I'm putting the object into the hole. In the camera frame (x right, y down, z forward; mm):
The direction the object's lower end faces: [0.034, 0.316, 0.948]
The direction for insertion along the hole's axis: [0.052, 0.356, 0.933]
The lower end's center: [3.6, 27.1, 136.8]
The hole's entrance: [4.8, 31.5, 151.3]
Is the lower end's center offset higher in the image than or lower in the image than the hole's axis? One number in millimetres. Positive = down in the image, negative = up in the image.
1.0

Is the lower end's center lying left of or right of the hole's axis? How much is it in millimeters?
left, 0.4 mm

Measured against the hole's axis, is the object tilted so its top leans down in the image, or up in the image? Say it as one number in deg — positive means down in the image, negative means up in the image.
2

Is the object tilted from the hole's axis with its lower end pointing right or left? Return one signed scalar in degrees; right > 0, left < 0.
-1
